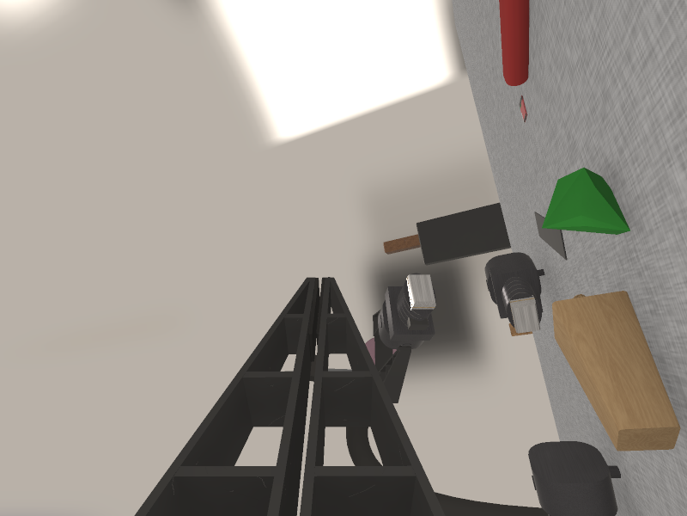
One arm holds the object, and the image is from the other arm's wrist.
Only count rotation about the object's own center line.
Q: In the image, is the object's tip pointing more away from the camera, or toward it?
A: toward
